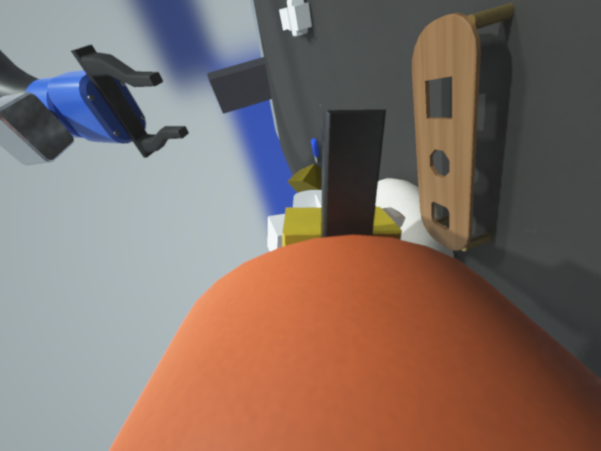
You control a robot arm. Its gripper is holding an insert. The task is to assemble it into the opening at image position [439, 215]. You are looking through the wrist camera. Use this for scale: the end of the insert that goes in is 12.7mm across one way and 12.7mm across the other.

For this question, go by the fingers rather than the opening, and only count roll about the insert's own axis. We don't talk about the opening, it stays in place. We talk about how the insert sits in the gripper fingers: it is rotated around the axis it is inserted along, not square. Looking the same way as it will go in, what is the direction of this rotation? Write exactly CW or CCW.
CW

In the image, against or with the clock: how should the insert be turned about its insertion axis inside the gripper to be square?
against the clock

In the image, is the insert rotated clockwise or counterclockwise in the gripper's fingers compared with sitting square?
clockwise

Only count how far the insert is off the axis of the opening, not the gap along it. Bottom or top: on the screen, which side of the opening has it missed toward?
top

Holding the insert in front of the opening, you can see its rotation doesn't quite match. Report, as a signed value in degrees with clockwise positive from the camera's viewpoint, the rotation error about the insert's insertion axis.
+15 degrees

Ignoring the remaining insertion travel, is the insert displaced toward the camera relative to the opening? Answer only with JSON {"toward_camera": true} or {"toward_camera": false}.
{"toward_camera": false}

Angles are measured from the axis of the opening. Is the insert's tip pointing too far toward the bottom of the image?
Yes

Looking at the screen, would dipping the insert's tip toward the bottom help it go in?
No

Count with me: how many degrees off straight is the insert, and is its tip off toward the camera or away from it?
16 degrees, away from the camera.

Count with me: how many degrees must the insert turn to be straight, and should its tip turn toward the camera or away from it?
16 degrees, toward the camera.
